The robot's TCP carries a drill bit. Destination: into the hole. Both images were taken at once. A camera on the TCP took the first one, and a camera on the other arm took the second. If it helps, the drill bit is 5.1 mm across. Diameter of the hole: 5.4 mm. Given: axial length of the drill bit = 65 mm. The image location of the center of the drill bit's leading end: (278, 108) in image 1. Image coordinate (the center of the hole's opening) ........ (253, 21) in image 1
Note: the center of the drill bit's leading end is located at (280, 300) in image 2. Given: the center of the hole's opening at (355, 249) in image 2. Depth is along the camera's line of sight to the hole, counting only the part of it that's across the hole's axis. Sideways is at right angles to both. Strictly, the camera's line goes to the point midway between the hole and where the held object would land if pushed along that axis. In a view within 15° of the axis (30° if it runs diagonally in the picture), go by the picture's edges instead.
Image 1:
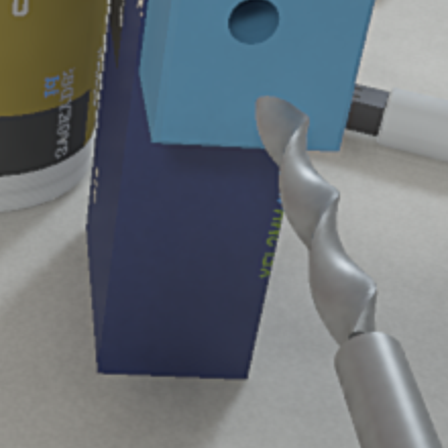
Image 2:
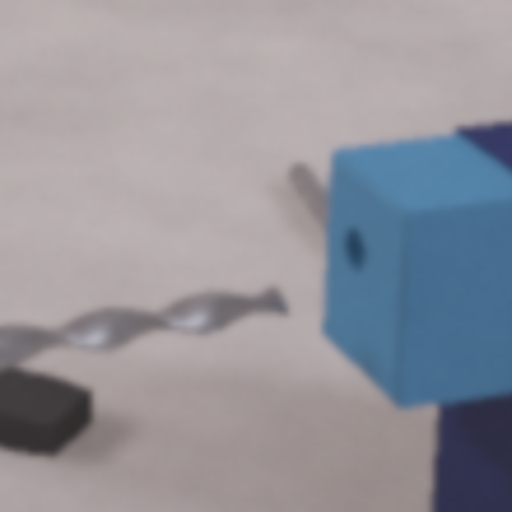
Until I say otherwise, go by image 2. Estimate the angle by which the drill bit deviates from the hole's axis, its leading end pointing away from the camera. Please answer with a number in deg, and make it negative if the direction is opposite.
-1
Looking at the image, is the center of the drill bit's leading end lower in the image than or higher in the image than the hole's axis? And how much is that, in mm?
Lower, 4.8 mm
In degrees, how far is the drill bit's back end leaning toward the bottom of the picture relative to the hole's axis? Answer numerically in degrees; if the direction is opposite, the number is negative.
+1
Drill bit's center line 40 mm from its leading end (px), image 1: (381, 393)
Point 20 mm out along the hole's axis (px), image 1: (290, 114)
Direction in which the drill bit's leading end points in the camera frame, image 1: [-0.01, -0.56, 0.83]
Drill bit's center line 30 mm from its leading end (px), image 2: (48, 339)
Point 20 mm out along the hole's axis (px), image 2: (204, 270)
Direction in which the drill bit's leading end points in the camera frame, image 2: [0.94, -0.11, 0.31]
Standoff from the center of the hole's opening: 10.5 mm
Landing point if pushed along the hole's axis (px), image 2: (358, 289)
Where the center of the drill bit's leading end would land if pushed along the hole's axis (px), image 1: (260, 61)
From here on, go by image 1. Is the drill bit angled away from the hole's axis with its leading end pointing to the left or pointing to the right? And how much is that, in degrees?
Right, 1°
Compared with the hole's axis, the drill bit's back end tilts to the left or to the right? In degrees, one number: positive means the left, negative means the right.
+1
